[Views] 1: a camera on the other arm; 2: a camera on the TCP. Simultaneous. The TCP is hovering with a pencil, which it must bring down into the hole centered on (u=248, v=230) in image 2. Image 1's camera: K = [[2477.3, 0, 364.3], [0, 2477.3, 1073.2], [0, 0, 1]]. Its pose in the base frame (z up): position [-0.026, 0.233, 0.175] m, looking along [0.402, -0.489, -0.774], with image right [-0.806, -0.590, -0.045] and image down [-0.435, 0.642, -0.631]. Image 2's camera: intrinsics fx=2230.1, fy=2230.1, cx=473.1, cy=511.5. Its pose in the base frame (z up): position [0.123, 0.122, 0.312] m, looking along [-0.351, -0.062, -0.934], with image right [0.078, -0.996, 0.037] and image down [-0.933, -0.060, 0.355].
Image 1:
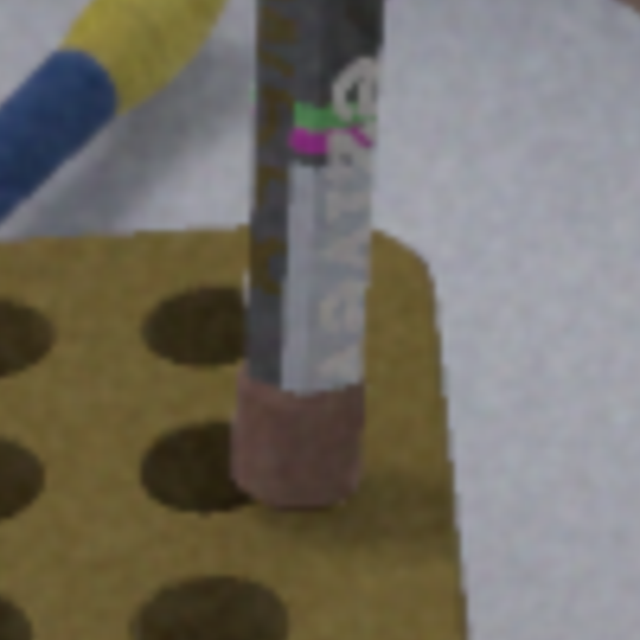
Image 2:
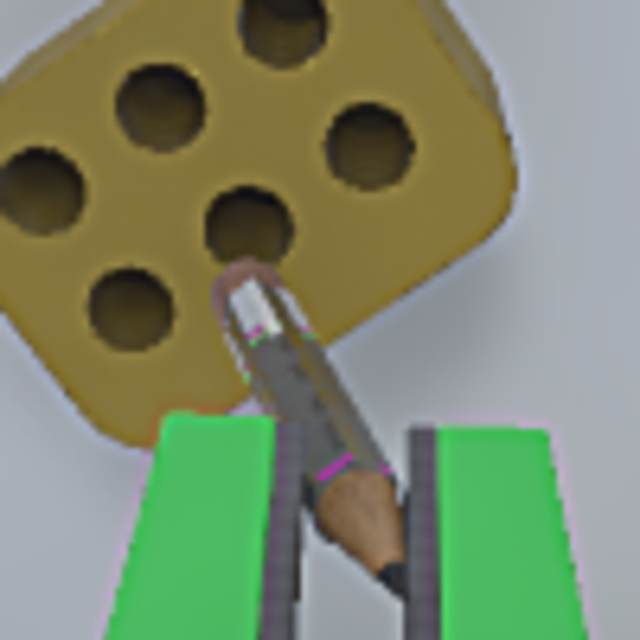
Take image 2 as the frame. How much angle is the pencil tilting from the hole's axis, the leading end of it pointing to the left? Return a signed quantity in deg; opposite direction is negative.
+11
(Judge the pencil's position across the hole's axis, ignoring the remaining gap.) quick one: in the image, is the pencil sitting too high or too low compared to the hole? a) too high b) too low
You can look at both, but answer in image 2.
b
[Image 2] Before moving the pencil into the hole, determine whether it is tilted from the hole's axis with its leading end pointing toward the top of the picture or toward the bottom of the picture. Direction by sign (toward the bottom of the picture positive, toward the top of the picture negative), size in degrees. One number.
0
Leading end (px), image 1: (296, 489)
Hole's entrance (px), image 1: (212, 464)
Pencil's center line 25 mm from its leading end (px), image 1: (315, 99)
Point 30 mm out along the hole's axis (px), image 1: (162, 27)
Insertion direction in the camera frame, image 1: [0.04, 0.63, 0.77]
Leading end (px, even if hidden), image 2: (247, 293)
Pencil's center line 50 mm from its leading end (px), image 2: (324, 442)
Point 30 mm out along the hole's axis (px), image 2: (230, 304)
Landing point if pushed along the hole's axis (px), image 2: (247, 292)
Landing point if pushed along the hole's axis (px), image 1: (296, 499)
